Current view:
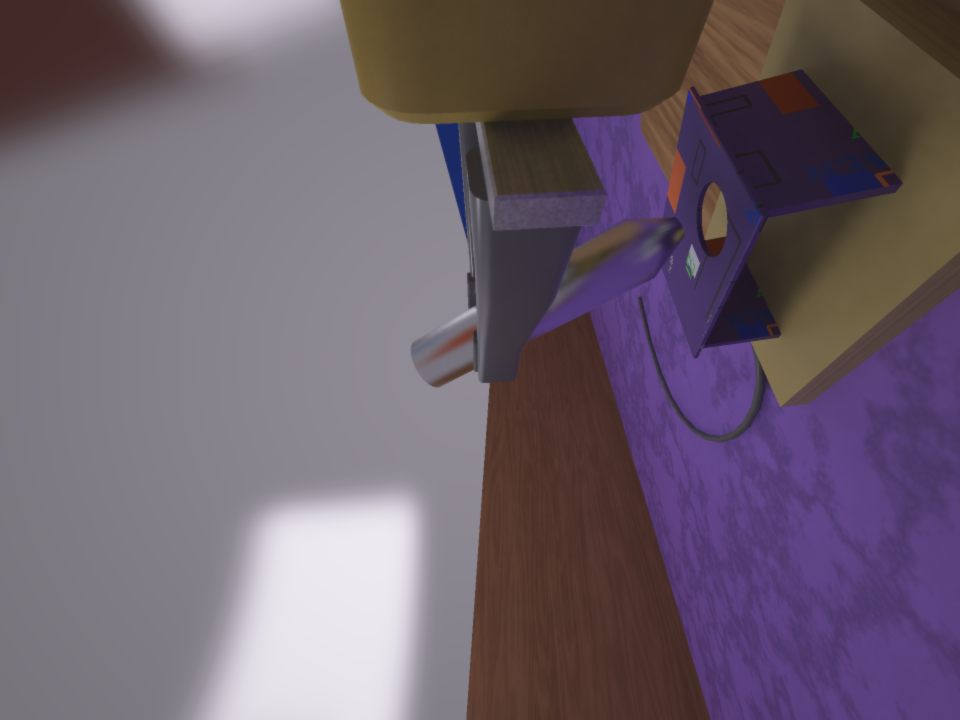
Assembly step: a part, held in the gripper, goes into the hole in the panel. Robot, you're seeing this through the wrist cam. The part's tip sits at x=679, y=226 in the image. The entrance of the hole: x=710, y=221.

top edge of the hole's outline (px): x=708, y=182
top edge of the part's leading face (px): x=675, y=217
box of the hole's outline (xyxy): [696, 182, 727, 257]
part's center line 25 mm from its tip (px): x=613, y=262
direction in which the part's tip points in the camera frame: [0.82, -0.42, -0.37]
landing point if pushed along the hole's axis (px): x=710, y=220
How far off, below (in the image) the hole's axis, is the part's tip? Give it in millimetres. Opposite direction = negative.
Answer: -0.2
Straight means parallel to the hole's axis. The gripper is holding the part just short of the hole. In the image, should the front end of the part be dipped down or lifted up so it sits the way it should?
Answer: down
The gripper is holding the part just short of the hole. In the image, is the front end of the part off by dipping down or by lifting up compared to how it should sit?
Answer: up
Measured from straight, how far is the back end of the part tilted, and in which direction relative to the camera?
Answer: 7°, away from the camera
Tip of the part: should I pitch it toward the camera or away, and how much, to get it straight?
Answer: Away, 7°
